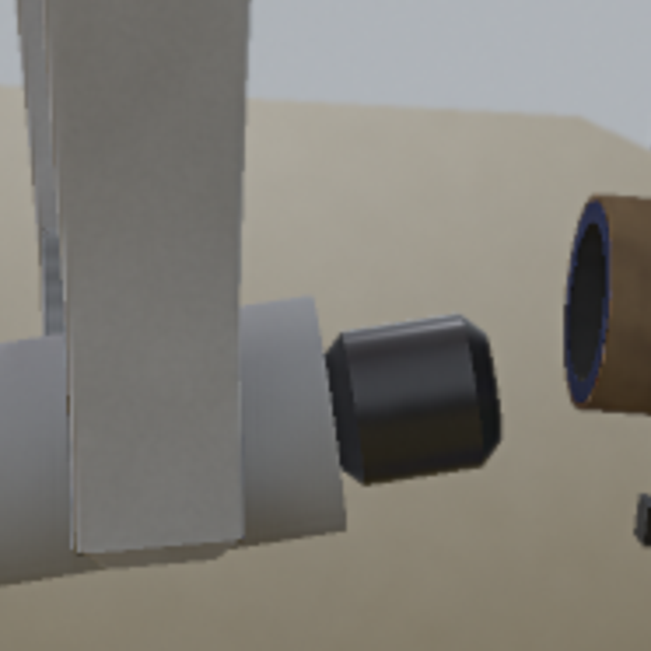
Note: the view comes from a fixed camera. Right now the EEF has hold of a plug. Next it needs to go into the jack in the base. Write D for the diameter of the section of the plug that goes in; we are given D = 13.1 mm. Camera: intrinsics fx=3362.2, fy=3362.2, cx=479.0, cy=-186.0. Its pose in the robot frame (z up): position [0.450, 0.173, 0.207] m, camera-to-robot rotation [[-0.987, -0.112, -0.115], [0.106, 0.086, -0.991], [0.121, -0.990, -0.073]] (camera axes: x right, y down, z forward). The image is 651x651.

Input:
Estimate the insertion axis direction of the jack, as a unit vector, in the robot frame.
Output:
[-1.00, -0.06, 0.00]
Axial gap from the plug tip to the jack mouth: 7.1 mm
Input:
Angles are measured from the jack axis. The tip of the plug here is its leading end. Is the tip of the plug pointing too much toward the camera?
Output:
Yes
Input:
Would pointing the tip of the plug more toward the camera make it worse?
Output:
Yes
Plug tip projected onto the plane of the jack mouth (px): (575, 393)
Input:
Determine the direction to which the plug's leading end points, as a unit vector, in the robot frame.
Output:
[-0.97, 0.00, 0.25]
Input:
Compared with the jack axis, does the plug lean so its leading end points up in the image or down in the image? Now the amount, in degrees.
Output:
Up, 13°
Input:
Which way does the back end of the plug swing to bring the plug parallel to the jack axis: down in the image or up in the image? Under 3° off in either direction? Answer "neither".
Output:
Up
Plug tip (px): (493, 386)
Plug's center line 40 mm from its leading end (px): (20, 460)
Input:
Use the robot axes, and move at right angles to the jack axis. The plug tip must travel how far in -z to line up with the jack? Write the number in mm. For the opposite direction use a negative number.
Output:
-7.9
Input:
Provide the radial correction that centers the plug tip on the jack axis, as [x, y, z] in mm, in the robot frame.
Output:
[0.0, -0.1, 7.9]
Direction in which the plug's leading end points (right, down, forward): [0.99, -0.14, 0.10]
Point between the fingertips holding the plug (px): (141, 506)
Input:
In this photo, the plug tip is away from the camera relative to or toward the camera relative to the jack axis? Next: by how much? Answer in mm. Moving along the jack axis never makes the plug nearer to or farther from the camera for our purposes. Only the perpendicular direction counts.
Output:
Away, 1.7 mm
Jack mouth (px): (587, 301)
